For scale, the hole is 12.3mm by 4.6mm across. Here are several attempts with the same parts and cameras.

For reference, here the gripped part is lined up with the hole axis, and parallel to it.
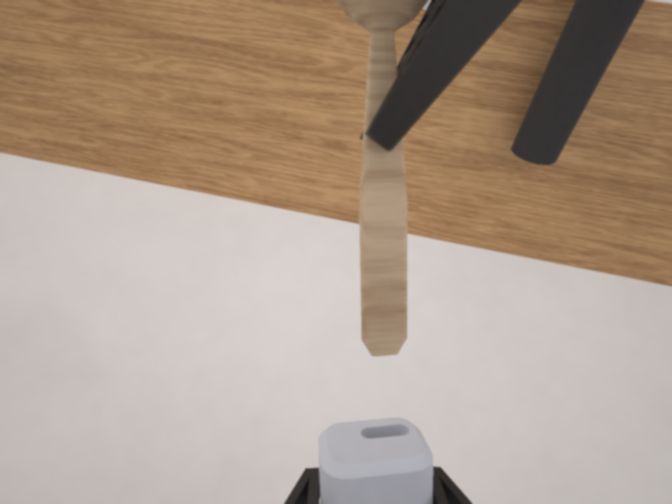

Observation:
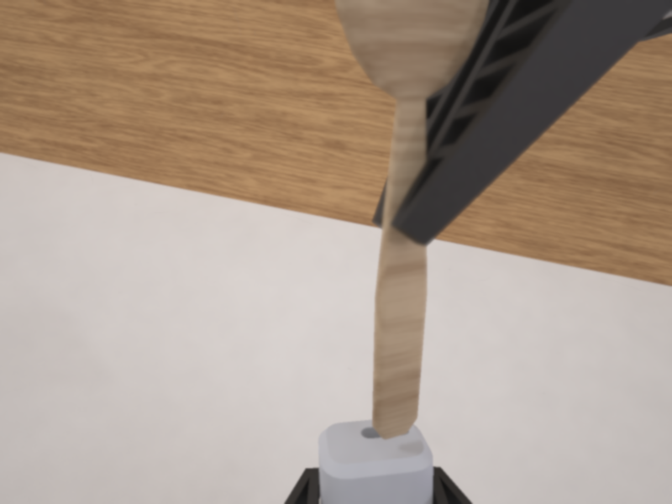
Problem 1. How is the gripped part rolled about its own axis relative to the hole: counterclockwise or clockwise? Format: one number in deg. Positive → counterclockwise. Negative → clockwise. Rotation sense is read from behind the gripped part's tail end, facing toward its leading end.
12
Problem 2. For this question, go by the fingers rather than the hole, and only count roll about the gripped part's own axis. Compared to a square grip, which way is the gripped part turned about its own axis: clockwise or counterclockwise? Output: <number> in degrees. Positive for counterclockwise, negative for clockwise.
0
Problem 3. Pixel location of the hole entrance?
[385, 431]
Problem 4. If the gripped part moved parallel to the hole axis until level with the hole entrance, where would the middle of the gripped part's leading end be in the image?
[394, 447]

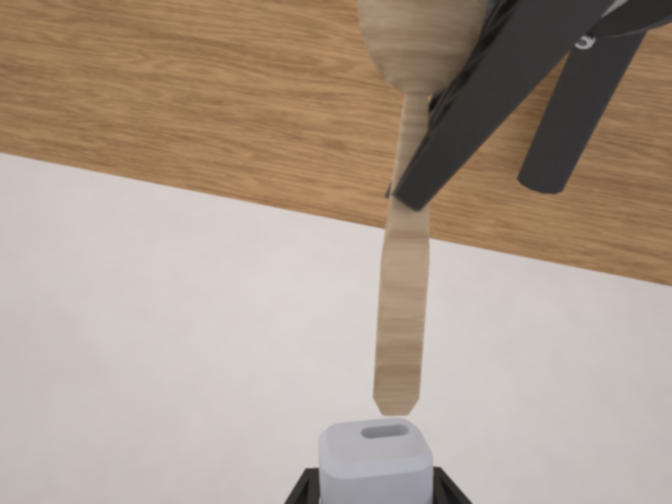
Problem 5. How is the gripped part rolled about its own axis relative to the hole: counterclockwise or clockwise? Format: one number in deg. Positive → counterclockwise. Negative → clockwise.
0
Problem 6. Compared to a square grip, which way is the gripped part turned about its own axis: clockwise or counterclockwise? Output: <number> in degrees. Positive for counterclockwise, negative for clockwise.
0
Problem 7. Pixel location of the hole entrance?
[385, 431]
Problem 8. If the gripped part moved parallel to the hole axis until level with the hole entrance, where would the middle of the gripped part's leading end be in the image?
[395, 441]

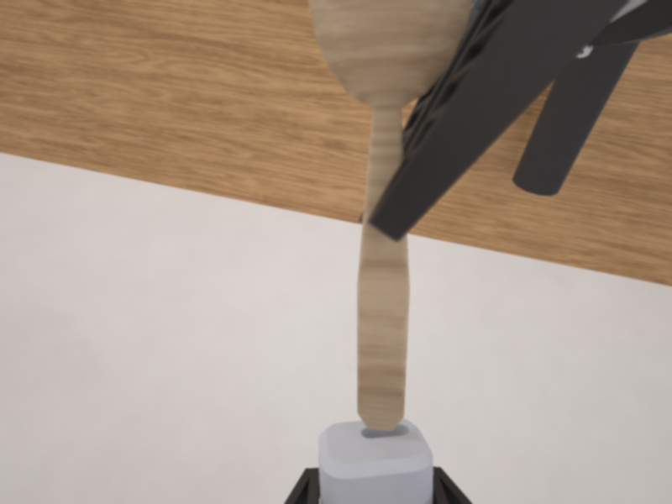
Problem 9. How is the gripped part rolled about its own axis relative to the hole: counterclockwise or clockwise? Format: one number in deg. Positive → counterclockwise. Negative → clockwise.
-15
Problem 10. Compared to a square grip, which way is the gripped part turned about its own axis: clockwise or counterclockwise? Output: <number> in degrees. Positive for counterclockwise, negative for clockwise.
-15
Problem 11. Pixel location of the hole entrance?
[385, 431]
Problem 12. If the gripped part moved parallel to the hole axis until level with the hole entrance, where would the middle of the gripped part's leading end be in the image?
[380, 438]

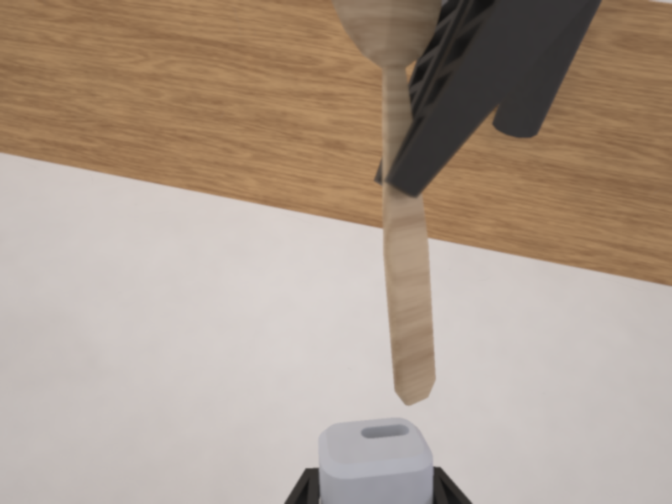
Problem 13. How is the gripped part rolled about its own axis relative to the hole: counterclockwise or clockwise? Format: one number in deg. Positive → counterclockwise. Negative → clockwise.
20
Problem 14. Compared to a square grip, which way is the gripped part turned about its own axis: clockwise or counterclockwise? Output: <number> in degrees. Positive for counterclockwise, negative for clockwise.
17
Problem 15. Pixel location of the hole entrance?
[385, 431]
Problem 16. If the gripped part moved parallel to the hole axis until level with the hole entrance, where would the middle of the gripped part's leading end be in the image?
[416, 441]

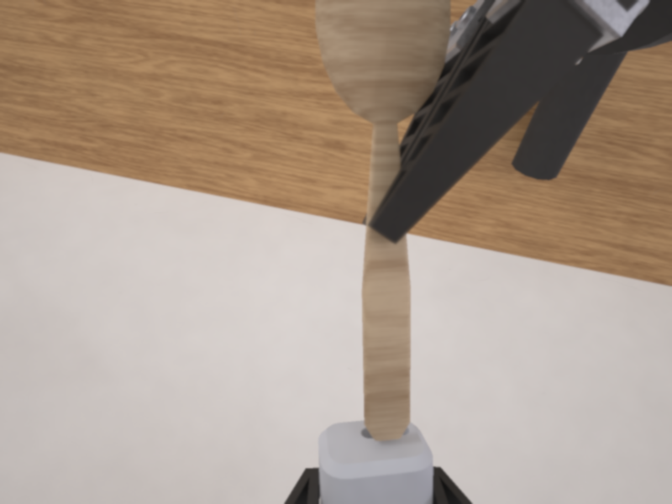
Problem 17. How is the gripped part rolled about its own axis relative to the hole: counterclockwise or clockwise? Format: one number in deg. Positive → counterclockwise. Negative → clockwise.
0
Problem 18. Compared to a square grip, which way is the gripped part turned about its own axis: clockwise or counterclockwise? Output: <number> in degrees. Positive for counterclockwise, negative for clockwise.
0
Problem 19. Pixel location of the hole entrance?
[385, 431]
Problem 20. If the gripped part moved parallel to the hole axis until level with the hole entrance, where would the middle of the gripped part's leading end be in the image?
[387, 441]
